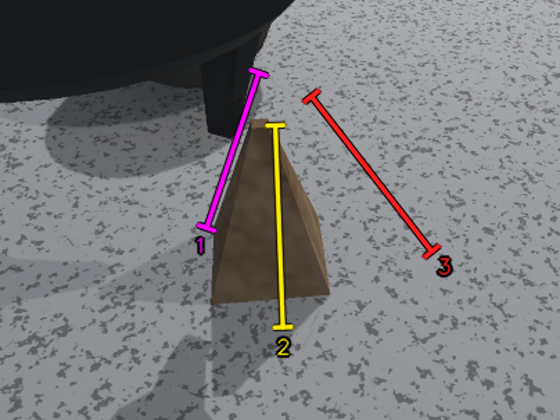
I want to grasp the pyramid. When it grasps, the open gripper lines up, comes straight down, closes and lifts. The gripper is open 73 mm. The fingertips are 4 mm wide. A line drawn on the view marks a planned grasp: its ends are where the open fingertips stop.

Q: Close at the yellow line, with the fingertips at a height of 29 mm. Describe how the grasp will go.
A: It's held firmly, and lifts cleanly.
